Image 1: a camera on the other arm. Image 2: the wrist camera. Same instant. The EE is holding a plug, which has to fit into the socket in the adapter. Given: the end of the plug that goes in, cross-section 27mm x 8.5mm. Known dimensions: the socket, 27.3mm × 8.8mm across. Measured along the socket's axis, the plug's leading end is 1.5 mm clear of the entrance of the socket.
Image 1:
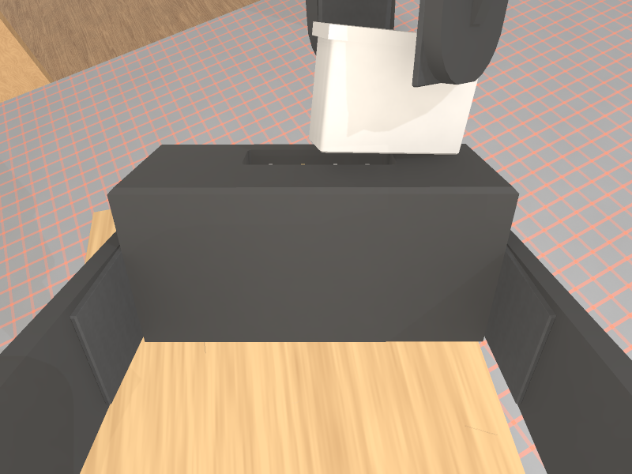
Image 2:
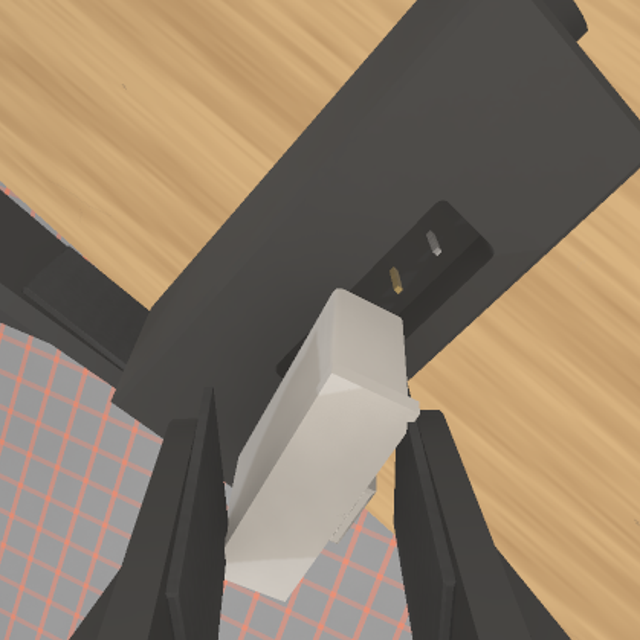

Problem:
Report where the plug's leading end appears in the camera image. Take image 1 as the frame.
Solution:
(384, 147)
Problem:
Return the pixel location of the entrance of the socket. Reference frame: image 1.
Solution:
(319, 156)
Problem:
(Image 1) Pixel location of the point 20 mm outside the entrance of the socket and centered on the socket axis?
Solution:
(319, 36)
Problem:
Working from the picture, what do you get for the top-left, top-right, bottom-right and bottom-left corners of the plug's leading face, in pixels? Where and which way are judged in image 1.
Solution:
(307, 139), (436, 142), (460, 155), (320, 153)
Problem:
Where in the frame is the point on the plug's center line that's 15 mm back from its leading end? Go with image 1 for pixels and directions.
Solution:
(399, 59)
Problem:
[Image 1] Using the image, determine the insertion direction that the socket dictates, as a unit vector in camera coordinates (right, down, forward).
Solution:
[0.00, 0.88, 0.48]
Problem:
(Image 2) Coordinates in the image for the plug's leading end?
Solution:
(315, 393)
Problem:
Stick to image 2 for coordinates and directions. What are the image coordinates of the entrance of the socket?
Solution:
(380, 313)
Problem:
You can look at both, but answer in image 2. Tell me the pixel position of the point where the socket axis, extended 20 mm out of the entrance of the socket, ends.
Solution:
(396, 397)
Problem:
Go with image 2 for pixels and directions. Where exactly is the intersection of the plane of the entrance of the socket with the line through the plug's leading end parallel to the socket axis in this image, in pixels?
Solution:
(315, 387)
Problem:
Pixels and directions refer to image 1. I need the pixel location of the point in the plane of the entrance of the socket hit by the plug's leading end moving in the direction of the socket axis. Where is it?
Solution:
(383, 155)
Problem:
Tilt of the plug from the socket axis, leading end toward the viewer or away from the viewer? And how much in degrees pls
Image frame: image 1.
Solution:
toward, 1°
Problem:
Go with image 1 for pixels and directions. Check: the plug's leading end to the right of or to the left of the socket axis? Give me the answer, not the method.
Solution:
right
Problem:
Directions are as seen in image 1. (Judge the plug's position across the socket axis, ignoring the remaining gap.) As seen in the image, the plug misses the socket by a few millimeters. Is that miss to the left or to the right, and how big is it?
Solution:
To the right, 11.8 mm
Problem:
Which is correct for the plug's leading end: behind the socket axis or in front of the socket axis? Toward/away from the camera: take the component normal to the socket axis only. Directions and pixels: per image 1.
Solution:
behind
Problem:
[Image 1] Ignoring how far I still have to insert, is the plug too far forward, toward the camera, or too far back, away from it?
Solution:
It's too far back.
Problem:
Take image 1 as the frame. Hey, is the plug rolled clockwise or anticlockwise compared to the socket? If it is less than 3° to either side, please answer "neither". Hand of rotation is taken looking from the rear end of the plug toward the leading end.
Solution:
anticlockwise
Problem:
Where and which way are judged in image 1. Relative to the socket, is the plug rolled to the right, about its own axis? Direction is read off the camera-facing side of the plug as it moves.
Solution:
yes
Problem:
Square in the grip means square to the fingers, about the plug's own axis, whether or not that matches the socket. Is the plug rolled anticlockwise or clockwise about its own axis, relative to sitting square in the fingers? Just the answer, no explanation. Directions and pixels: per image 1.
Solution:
clockwise
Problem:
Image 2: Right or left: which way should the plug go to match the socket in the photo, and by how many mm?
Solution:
Right, 8.3 mm
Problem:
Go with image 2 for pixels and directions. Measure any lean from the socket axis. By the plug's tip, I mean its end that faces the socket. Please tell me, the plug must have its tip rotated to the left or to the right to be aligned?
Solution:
To the left.
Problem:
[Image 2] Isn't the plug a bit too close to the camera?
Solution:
No
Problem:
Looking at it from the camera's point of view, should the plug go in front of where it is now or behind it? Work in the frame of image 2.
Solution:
front
